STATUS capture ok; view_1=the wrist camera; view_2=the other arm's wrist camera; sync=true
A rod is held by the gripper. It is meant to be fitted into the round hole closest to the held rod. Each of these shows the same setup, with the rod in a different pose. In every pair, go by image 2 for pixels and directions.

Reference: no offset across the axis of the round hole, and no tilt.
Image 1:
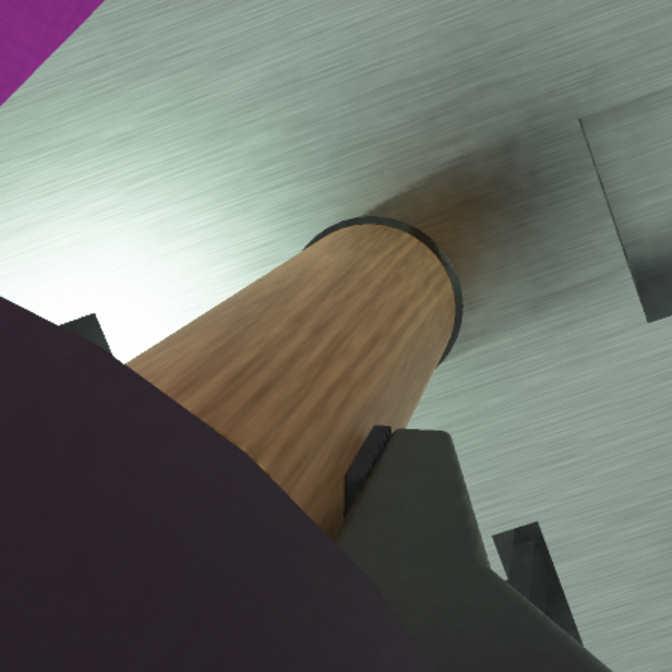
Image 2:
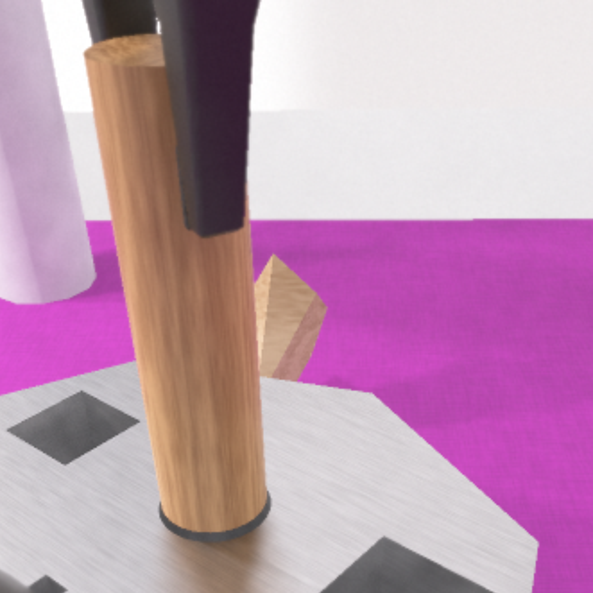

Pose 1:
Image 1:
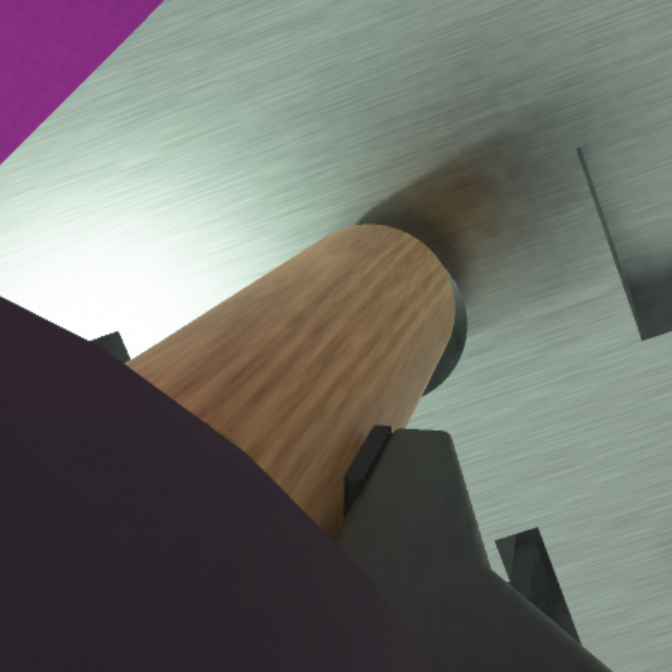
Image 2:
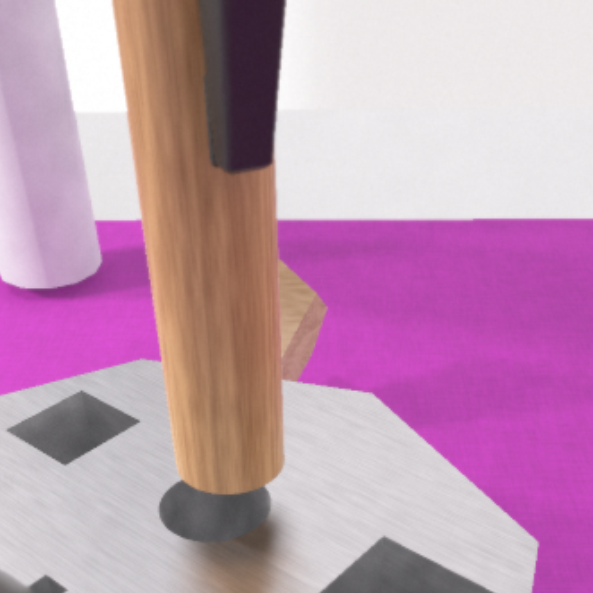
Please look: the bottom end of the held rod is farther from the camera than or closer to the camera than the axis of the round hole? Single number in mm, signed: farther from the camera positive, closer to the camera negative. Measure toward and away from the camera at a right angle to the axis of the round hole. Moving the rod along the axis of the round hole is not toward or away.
2.1
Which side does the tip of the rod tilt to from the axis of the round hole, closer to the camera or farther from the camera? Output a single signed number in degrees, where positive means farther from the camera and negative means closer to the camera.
0
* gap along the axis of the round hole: 14.0 mm
